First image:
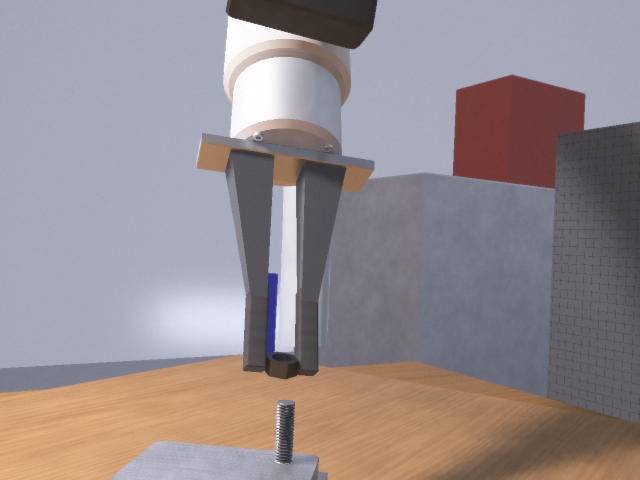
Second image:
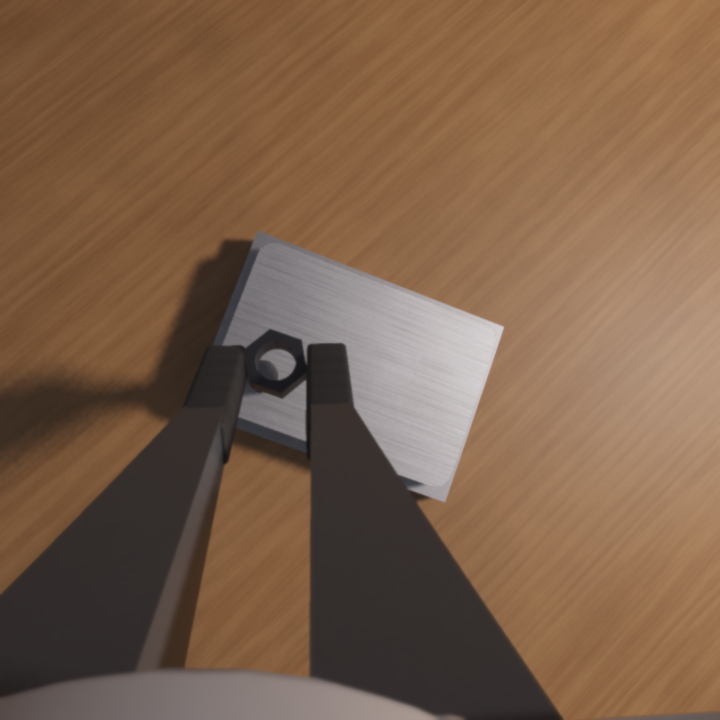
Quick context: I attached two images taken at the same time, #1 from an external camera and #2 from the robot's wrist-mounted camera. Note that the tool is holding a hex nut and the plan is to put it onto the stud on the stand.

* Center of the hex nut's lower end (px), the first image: [280, 373]
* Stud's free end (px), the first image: [286, 401]
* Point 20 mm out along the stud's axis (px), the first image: [288, 354]
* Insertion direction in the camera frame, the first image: [-0.04, 1.00, -0.01]
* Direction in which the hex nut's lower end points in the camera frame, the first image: [-0.15, 0.98, 0.15]
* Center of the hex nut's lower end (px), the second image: [277, 367]
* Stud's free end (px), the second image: [262, 375]
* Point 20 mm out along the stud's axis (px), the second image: [261, 370]
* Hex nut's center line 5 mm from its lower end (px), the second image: [276, 362]
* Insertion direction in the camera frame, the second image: [-0.14, 0.07, 0.99]
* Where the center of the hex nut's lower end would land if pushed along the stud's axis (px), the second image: [276, 371]
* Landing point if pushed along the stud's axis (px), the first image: [278, 402]
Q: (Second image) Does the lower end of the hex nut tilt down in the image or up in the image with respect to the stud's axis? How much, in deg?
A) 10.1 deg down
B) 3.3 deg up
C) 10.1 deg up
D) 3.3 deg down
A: A
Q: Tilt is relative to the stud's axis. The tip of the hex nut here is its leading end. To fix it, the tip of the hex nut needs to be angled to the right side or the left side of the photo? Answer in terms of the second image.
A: It needs to be angled to the left side.
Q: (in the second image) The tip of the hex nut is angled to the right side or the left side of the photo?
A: It is angled to the right side.
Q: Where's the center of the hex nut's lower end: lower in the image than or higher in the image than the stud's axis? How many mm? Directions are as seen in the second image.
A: 1.1 mm higher
